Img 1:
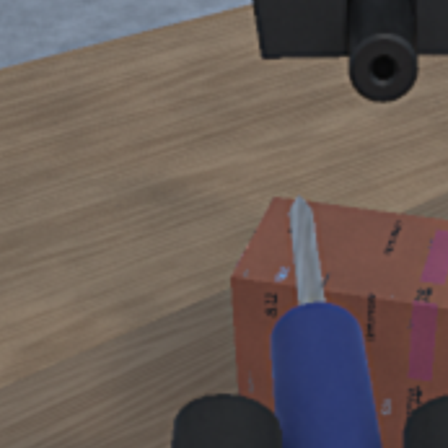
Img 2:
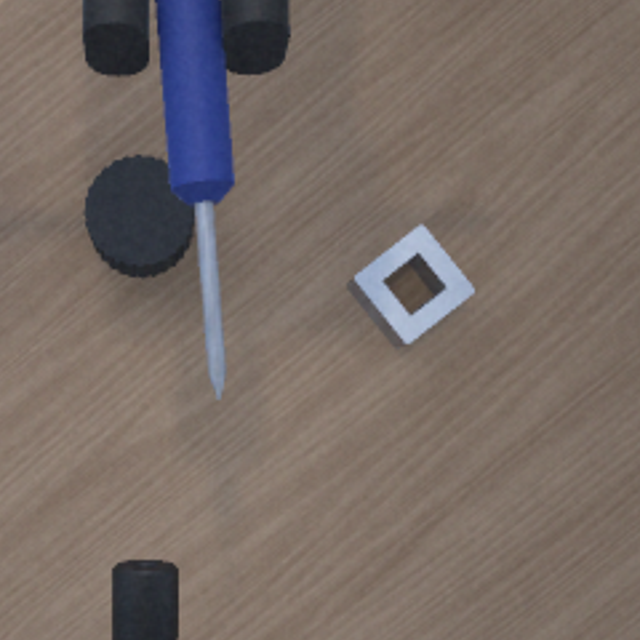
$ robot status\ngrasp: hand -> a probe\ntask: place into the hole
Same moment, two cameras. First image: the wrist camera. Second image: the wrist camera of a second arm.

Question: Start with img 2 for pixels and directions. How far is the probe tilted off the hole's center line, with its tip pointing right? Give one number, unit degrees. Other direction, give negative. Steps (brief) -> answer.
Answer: Tip at (219, 399)
30 mm back along its center line: (196, 116)
If it were straight, that would be at (221, 115)
The difference has a component of 24.2 px left
At about 9.52 px/mm, that's 24.2 / 9.52 = 2.5 mm
Its rear end leans asin(2.5 / 30) = 5° that way, so its tip points right
Answer: 5
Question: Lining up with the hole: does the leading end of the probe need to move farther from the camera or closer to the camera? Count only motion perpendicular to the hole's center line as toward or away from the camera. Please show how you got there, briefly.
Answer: Img 2: tip at (219, 399), hole at (145, 564)
Img 1: tip at (298, 197), hole at (383, 70)
Let g be the gap along the axis, d the offset away from img 2's camera, and s the offset to the right in img 2
s ≈ 7.7 mm
In img 2 it looks 17.6 mm out along the axis: 0.98 g + 0.19 d - 0.01 s = 17.6
In img 1 it looks 9.8 mm out along the axis: 0.37 g + 0.92 d - 0.1 s = 9.8
Solving: g = 17.1 mm, d = 4.6 mm
Answer: Closer
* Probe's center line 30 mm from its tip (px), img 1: (324, 402)
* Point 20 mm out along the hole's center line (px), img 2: (145, 371)
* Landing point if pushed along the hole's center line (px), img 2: (218, 557)
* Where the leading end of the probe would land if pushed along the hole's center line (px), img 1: (303, 115)
